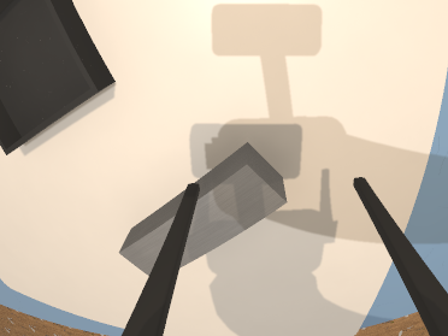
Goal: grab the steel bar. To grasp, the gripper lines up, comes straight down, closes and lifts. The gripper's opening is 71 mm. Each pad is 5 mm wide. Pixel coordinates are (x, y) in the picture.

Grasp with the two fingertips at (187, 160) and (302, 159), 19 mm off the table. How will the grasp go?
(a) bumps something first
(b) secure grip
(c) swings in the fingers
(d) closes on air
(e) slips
e
